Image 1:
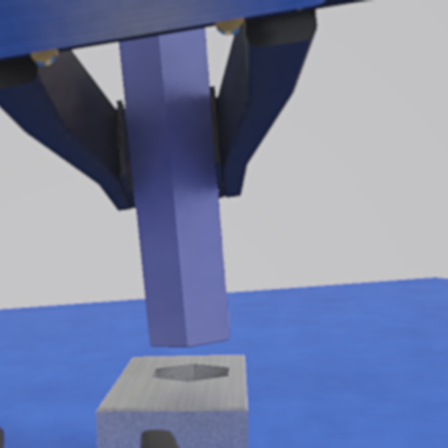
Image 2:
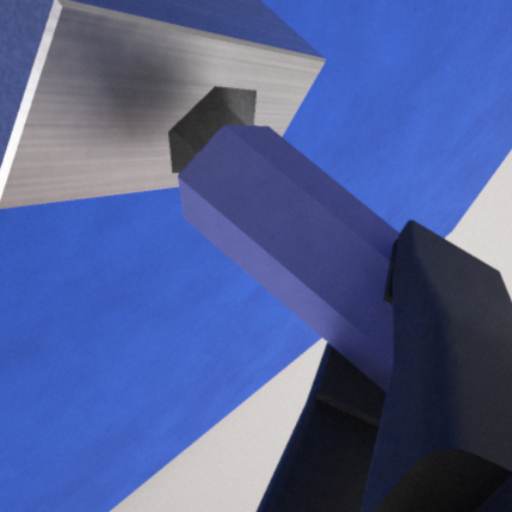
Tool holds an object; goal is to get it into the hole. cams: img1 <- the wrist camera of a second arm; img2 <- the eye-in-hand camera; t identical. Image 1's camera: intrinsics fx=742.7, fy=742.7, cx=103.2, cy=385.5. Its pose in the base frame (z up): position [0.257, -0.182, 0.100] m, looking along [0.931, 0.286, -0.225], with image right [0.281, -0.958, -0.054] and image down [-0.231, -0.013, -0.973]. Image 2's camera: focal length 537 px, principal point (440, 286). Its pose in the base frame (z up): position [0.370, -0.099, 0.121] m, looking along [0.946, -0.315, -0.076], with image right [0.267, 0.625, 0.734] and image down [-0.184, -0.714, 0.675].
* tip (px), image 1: (190, 340)
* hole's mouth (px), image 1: (190, 372)
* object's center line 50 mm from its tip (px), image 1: (174, 161)
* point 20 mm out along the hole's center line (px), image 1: (189, 306)
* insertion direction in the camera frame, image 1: [0.05, 0.97, 0.23]
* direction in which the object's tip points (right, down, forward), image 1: [0.12, 0.97, 0.22]
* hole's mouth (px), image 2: (215, 131)
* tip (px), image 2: (223, 169)
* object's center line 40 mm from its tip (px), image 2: (369, 291)
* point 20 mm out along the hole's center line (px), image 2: (278, 191)
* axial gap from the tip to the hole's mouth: 11.2 mm
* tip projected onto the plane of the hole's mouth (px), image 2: (186, 134)
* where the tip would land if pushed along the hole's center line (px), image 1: (191, 378)
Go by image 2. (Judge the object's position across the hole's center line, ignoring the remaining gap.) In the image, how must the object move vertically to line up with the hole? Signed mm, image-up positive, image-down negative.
+4.7 mm
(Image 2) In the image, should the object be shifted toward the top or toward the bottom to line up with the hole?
Toward the top
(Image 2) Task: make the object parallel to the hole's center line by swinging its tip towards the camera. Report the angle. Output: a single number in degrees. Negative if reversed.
+2
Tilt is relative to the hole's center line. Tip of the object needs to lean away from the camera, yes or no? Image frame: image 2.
No
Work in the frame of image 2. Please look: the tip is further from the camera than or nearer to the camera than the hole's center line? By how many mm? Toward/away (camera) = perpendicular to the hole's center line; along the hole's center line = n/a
nearer, 6.5 mm
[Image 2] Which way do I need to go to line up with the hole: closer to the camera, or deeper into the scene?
Deeper into the scene.
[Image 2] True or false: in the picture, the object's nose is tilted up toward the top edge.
False
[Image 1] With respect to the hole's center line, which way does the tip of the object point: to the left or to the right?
right
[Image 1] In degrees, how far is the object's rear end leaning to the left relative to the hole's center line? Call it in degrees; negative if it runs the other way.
+4
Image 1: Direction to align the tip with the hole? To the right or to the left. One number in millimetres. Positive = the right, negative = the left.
-0.2
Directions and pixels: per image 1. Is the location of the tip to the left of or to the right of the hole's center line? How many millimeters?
right, 0.2 mm
